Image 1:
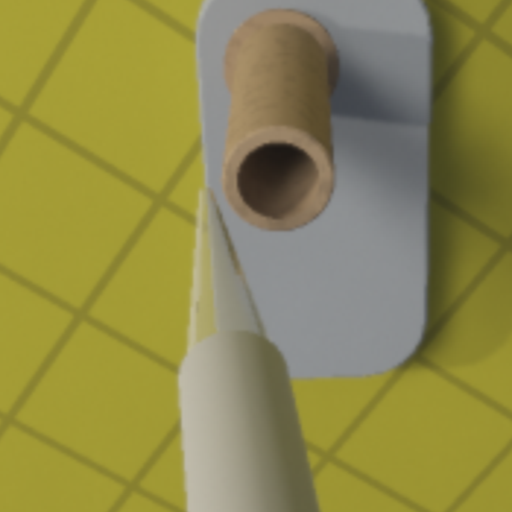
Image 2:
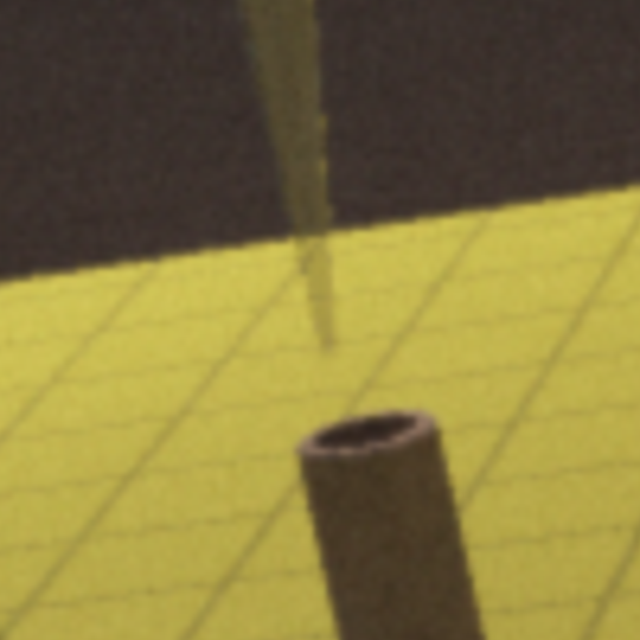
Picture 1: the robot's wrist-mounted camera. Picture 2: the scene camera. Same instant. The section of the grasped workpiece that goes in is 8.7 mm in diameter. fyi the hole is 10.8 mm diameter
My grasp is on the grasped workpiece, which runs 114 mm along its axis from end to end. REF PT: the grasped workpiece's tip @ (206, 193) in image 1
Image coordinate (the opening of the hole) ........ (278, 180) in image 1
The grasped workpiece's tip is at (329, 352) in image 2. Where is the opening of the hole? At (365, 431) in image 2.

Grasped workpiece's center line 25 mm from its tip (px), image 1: (218, 278)
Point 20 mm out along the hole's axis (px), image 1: (276, 247)
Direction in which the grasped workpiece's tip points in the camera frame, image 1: [-0.11, -0.45, 0.89]
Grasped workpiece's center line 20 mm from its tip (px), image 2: (301, 166)
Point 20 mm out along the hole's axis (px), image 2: (323, 241)
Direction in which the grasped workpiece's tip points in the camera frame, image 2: [0.11, 0.91, 0.41]
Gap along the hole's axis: 6.6 mm
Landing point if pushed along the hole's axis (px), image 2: (342, 413)
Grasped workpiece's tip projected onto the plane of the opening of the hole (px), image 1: (209, 173)

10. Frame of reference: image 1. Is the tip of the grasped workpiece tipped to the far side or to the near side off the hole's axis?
Far side

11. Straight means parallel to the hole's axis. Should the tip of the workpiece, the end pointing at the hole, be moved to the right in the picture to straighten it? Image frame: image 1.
Yes

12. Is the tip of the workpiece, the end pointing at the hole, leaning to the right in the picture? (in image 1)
No

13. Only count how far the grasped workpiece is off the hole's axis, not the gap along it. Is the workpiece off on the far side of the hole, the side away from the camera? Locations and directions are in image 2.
Yes
